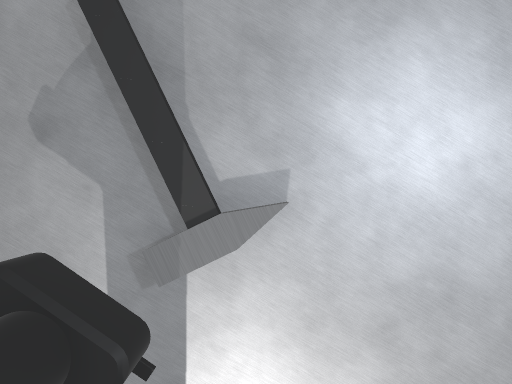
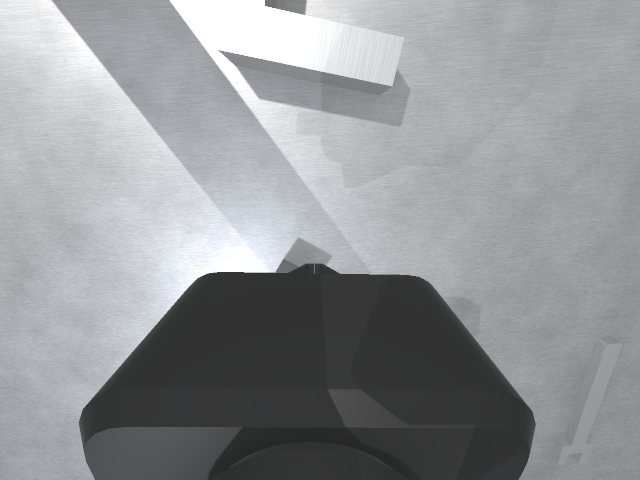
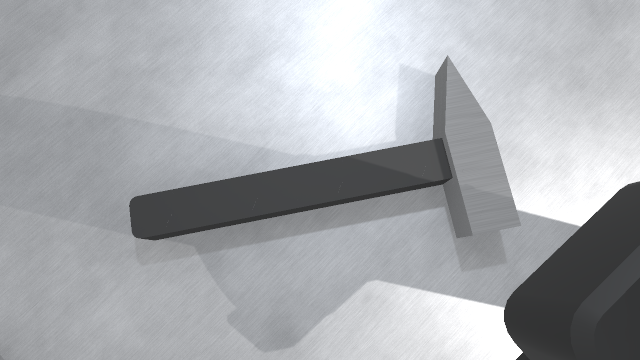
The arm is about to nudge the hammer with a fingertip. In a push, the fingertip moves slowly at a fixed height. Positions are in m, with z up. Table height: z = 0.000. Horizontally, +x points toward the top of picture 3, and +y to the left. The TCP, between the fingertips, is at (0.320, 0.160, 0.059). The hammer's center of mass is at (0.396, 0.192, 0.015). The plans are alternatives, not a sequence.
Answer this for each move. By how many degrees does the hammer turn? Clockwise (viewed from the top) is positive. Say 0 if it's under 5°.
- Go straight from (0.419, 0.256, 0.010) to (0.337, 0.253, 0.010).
-43
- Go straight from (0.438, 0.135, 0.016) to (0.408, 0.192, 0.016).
-24
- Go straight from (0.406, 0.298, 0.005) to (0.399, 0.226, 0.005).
-18
